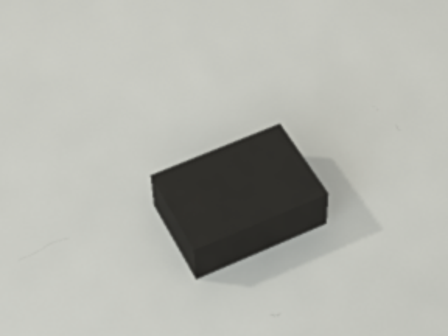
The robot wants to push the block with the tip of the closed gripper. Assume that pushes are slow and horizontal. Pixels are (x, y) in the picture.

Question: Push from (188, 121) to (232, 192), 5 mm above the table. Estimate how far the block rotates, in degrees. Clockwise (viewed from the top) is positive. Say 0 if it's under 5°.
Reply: 0
